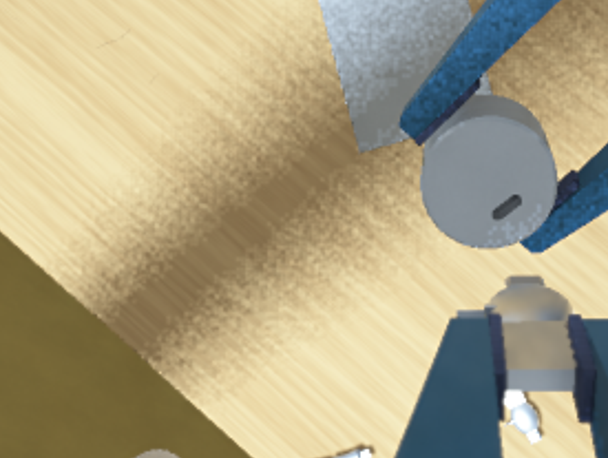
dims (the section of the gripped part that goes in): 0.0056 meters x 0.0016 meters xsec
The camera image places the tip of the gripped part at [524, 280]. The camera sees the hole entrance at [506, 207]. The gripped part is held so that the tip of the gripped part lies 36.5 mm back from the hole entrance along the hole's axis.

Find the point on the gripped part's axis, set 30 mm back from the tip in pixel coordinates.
[539, 375]
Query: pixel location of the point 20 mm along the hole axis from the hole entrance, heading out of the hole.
[512, 246]
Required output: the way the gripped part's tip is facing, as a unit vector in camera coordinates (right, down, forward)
[0.04, -0.41, 0.91]
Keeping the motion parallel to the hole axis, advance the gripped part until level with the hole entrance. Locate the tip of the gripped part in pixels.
[511, 203]
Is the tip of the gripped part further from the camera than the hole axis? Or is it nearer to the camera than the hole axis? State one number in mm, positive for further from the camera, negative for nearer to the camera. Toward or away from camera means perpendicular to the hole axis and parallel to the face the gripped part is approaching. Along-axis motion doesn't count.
-1
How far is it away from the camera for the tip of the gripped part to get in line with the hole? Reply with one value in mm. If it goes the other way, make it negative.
+1
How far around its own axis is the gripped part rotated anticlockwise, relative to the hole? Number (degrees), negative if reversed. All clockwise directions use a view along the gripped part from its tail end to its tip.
-38
